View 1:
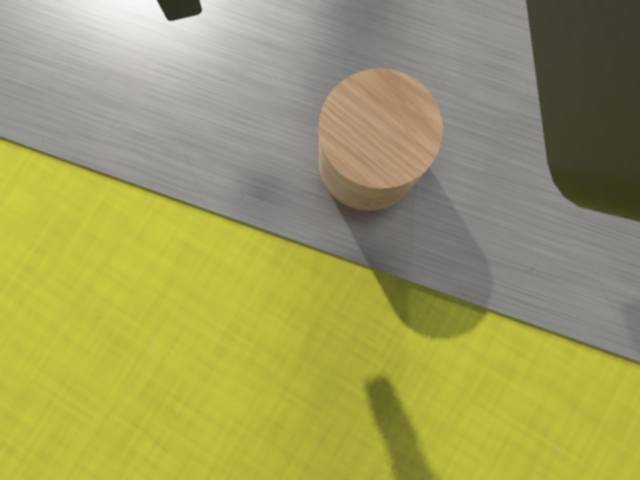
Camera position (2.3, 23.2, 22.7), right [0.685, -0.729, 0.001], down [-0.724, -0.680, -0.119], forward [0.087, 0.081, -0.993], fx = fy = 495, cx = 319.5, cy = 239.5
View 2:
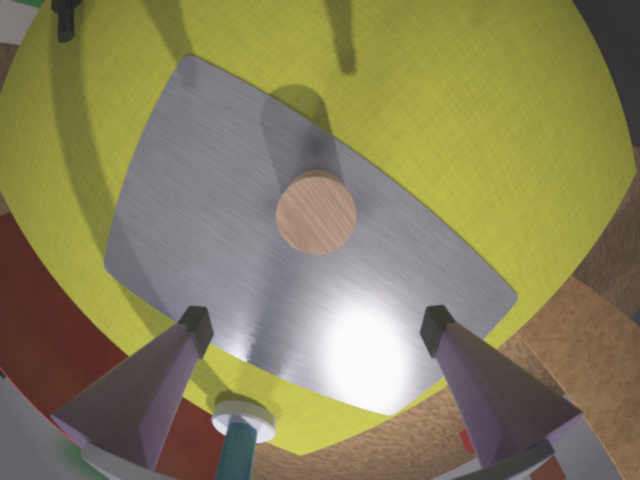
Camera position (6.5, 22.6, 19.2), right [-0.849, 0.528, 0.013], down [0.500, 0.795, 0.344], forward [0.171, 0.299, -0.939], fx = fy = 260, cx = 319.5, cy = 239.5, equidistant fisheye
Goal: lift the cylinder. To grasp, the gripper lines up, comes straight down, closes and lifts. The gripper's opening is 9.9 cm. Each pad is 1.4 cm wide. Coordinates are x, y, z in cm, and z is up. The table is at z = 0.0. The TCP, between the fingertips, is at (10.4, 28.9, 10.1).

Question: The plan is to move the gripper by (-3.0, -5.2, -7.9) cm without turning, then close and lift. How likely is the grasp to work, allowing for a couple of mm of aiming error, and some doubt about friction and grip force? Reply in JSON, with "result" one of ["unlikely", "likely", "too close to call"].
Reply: {"result": "unlikely"}

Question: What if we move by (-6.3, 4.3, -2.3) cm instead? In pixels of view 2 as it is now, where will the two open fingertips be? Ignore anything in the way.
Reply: (366, 302) and (510, 290)

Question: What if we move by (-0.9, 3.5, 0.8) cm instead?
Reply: (268, 374) and (460, 361)

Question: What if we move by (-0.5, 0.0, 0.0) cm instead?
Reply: (217, 316) and (431, 314)

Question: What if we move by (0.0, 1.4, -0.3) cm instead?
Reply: (232, 336) and (428, 333)
